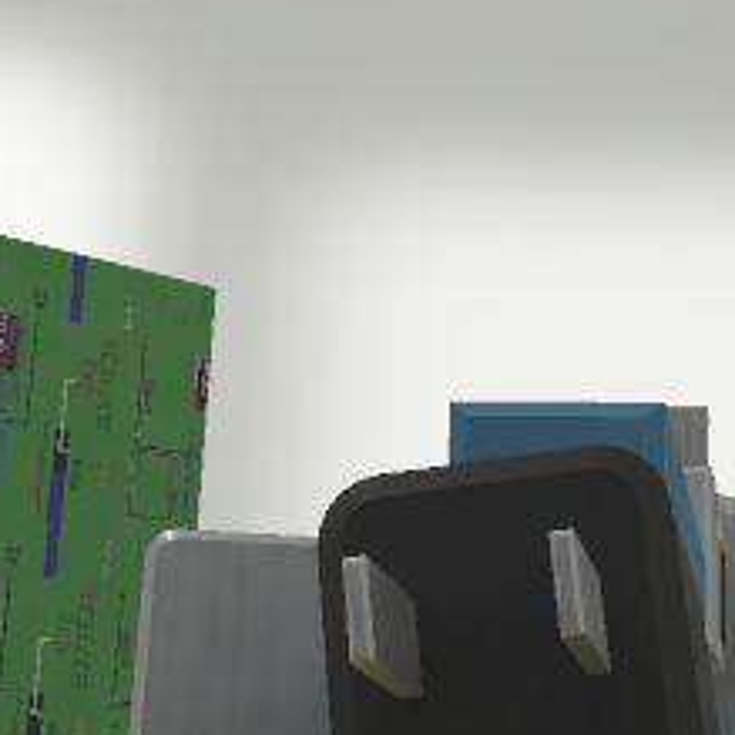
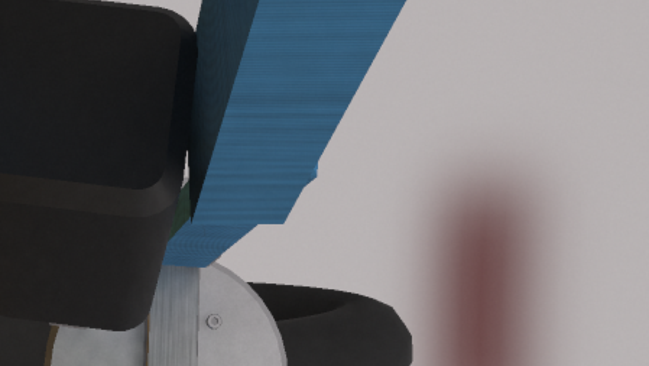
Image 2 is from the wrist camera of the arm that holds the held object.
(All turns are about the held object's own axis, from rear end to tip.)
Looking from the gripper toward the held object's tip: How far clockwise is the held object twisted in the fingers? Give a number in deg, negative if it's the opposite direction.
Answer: +8
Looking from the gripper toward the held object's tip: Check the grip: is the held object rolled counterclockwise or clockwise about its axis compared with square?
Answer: clockwise
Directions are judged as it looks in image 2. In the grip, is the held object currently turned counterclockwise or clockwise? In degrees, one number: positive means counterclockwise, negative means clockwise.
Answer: -8
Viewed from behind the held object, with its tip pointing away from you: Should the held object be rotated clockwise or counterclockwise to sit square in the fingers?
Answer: counterclockwise
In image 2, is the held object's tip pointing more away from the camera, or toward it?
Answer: away
